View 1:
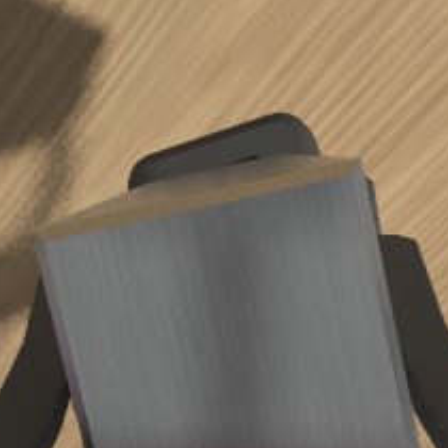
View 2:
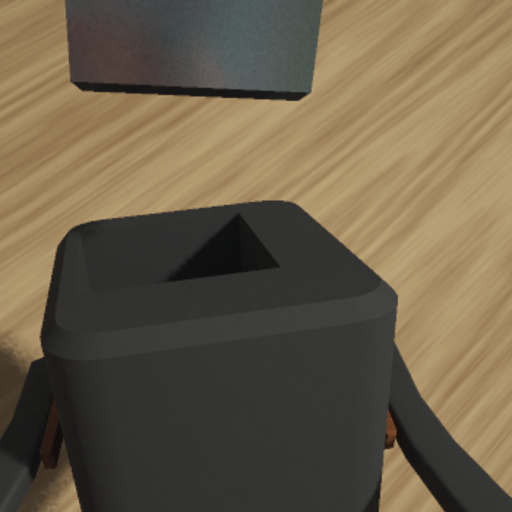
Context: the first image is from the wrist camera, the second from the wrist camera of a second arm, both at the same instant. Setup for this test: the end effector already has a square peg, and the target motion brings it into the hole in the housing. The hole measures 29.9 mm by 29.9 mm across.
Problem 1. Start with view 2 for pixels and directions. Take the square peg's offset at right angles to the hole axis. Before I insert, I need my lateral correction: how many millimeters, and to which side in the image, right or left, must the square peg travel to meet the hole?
5.5 mm, left
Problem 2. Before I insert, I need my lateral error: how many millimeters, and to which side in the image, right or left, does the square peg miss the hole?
5.5 mm, right
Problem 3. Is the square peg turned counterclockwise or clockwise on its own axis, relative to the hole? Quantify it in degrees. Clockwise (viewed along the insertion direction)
clockwise, 6°
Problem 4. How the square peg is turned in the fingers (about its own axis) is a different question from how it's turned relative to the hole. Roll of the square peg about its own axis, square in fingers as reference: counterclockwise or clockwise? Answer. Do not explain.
counterclockwise
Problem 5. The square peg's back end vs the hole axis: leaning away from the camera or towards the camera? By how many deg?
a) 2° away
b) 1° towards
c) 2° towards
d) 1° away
c
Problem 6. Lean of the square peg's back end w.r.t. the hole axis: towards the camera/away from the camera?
towards
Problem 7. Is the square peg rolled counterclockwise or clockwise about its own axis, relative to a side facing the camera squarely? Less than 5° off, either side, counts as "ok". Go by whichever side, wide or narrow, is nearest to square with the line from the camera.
ok
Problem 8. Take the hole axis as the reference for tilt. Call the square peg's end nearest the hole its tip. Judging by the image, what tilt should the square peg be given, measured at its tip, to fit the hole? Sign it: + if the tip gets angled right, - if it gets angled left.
7°
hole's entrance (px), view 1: [218, 230]
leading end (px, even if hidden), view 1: [227, 234]
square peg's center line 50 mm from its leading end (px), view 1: [228, 263]
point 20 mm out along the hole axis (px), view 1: [206, 236]
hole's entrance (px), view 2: [168, 247]
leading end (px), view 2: [188, 82]
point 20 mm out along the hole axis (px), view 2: [154, 118]
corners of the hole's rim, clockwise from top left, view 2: [79, 231], [238, 212], [280, 267], [74, 294]
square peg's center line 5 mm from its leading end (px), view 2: [189, 43]
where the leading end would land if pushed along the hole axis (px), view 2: [201, 244]
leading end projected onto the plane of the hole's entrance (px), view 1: [239, 226]
